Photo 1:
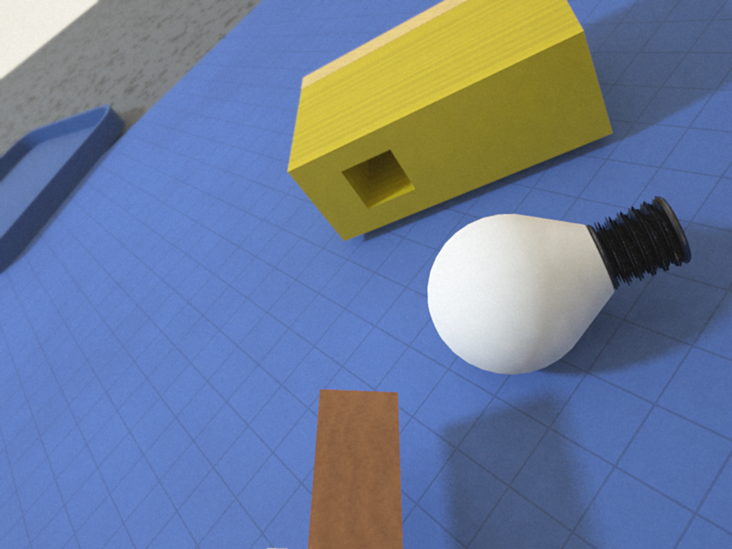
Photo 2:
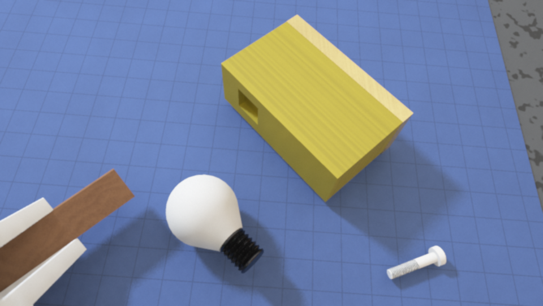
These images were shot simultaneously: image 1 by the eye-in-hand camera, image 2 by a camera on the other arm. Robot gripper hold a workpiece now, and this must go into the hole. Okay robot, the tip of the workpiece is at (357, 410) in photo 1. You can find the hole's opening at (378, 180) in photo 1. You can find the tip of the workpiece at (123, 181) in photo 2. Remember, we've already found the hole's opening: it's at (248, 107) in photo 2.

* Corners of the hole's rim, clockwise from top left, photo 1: (340, 171), (390, 149), (415, 188), (368, 208)
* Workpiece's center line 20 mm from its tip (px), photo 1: (354, 534)
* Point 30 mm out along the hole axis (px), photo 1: (379, 274)
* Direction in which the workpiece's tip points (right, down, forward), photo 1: [0.01, -0.73, 0.68]
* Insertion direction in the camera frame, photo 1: [0.01, -0.73, 0.68]
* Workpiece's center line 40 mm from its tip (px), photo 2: (25, 249)
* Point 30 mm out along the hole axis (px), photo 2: (191, 146)
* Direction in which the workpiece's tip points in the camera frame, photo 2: [0.75, -0.58, 0.33]
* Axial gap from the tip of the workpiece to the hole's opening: 59 mm
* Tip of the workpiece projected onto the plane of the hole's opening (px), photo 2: (241, 100)
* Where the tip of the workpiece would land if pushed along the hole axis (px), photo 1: (362, 188)
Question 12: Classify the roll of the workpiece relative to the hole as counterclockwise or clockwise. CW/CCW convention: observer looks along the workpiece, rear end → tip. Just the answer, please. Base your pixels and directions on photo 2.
Clockwise
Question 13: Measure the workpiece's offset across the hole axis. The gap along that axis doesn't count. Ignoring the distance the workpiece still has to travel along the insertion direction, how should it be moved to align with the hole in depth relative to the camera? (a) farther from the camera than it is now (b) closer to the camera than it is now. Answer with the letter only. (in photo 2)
b
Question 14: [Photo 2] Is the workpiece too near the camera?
No
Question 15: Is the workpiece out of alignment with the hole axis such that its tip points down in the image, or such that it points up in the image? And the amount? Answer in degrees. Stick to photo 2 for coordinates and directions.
0 degrees
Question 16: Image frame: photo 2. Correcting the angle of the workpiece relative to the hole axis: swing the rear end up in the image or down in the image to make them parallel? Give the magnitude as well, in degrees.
0 degrees
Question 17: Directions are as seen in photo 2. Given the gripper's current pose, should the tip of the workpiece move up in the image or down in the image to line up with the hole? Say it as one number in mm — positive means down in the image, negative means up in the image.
4
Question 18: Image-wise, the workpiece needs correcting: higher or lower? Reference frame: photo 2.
Lower
